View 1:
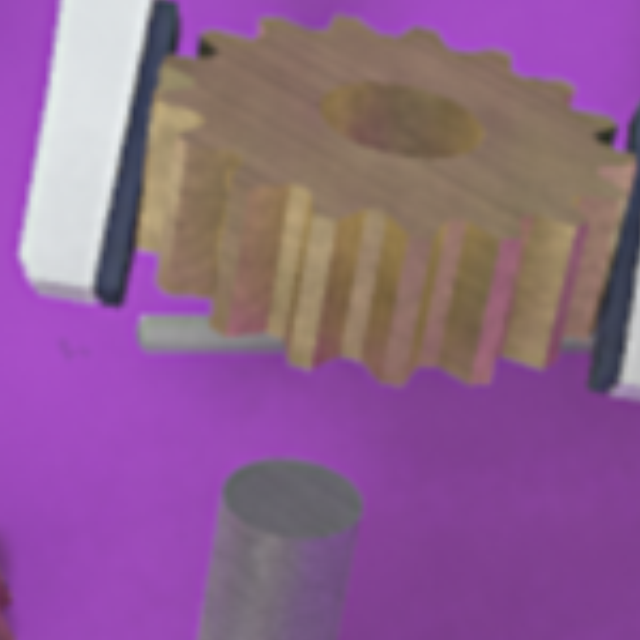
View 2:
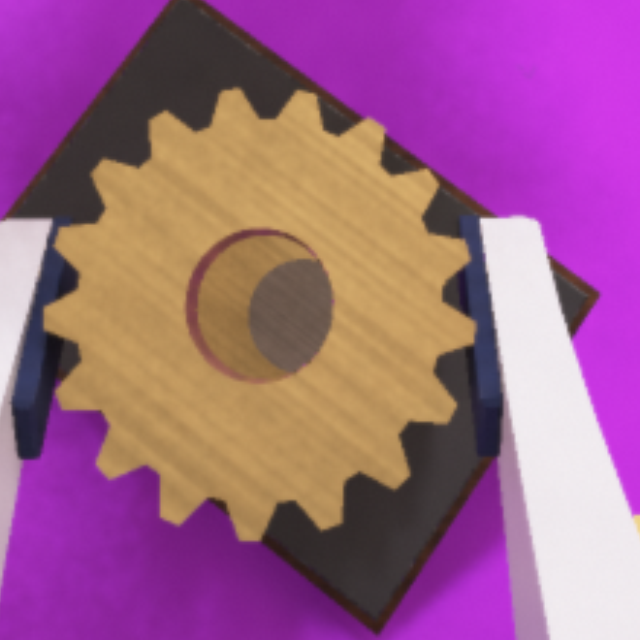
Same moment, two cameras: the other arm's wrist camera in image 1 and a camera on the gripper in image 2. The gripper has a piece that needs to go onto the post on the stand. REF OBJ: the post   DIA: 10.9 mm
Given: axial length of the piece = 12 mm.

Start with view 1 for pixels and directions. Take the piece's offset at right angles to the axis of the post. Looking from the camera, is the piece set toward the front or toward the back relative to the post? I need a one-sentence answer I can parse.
It is set toward the front.
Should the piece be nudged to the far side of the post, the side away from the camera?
Yes
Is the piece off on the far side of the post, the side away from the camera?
No
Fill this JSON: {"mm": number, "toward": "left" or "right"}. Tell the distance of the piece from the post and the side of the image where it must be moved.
{"mm": 2.8, "toward": "left"}
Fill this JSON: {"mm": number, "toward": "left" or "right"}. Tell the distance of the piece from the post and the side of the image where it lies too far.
{"mm": 2.8, "toward": "right"}
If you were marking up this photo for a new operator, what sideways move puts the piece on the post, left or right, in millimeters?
Left, 2.8 mm
